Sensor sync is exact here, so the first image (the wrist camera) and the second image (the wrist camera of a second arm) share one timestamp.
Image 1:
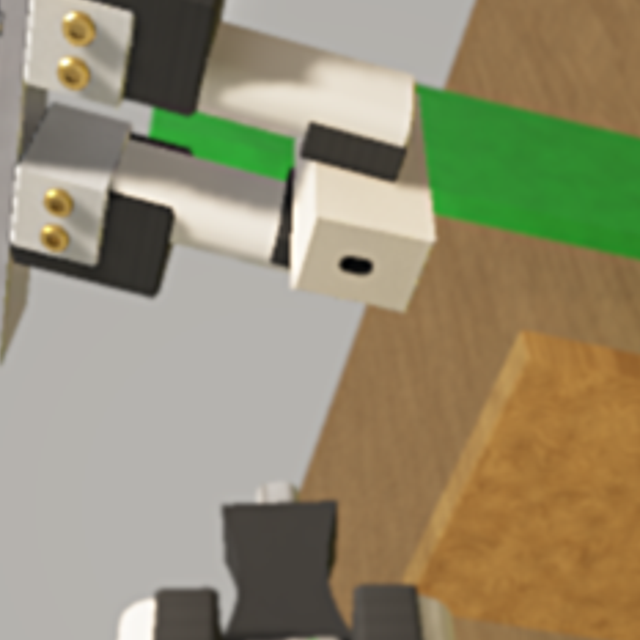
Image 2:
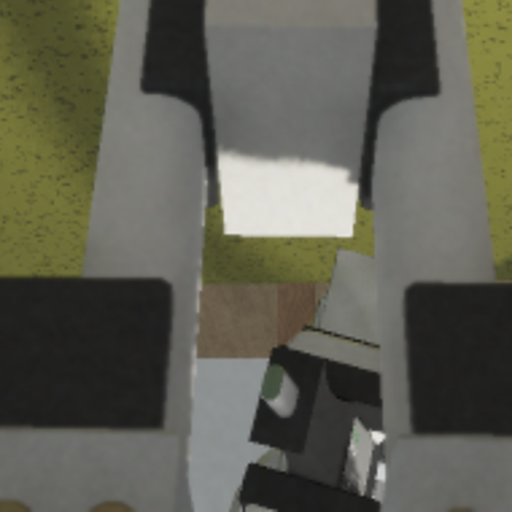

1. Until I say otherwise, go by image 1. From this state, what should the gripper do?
Tilt the held part's back end 3° left and 14° away from the camera, pivoting on its tip. Roll it 15° clockwise, as seen from its back end. Move the held part 12 mm right and 1 mm away from the camera. Then push it straight in.

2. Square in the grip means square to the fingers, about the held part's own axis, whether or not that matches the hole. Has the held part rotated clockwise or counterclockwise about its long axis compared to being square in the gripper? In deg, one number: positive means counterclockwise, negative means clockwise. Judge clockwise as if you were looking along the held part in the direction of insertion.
0
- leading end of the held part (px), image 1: (277,492)
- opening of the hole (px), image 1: (356,265)
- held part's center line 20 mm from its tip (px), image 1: (282,577)
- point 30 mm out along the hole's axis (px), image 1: (360,379)
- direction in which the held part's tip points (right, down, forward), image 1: [-0.03, -0.55, 0.83]
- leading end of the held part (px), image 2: (272,382)
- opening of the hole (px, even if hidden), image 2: (287,165)
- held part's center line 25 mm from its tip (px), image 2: (307,422)
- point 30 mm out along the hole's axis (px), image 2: (286,250)
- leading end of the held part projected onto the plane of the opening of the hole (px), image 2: (268,256)
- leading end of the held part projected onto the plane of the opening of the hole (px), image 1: (285,261)

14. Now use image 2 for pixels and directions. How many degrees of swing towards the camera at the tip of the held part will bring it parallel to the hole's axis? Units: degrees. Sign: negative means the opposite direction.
1
